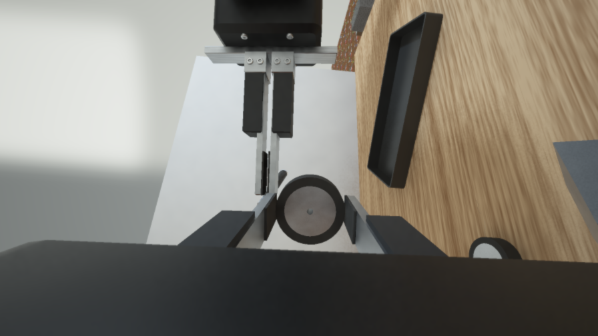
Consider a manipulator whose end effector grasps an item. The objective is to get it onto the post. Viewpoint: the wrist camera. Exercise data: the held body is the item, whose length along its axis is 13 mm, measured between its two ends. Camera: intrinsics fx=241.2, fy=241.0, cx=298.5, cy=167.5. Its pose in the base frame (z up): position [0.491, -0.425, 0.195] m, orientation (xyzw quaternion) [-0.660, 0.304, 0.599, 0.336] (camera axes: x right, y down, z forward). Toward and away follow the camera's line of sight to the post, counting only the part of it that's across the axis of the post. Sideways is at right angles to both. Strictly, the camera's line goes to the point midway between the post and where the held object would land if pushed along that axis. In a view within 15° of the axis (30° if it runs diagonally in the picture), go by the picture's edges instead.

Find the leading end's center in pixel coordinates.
(310, 205)
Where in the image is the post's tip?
(259, 204)
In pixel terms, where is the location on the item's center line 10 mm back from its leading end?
(310, 210)
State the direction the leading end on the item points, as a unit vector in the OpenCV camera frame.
[0.05, -0.13, 0.99]
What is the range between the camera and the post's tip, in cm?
17.0 cm
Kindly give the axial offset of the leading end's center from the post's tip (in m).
0.003 m
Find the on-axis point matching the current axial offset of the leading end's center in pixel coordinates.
(258, 205)
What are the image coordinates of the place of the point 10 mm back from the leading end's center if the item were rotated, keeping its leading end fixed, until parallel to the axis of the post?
(310, 210)
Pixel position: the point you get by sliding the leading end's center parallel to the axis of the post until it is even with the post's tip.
(310, 204)
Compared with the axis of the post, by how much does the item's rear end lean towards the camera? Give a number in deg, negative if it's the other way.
0
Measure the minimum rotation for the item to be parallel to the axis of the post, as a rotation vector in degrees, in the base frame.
[0, 0, 0]
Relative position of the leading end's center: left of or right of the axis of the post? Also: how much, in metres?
Right, 0.032 m
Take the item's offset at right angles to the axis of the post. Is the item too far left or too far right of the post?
right
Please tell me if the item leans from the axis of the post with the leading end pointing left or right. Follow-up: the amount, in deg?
0 degrees
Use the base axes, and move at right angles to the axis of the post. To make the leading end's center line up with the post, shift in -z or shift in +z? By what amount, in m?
+z, 0.035 m
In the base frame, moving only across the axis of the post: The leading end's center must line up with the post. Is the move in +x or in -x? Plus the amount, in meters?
-x, 0.005 m
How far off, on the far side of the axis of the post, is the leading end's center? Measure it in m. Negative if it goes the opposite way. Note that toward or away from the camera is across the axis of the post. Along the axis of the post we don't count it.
-0.014
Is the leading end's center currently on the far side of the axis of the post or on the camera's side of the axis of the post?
Camera's side
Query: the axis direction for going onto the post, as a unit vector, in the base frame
[-0.48, 0.87, -0.10]
